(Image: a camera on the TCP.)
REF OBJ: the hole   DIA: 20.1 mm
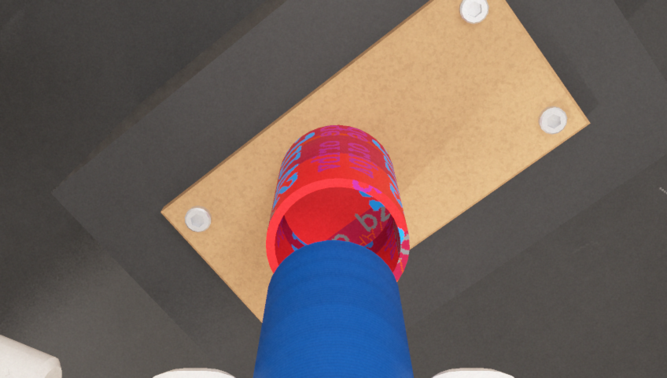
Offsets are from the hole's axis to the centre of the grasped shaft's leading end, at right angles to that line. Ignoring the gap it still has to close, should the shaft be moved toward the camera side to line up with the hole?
Yes

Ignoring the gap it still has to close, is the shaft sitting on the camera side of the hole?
No
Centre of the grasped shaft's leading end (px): [333, 301]
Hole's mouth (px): [337, 246]
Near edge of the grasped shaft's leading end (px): [332, 240]
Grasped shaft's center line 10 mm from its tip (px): [333, 336]
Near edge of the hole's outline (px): [337, 187]
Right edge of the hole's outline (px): [400, 246]
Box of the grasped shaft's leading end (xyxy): [266, 240, 399, 358]
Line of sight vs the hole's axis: 23.8°
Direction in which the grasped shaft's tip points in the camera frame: [0.00, -0.34, 0.94]
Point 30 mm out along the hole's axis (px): [338, 345]
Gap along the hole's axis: 12.1 mm
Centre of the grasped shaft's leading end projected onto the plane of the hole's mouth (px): [333, 265]
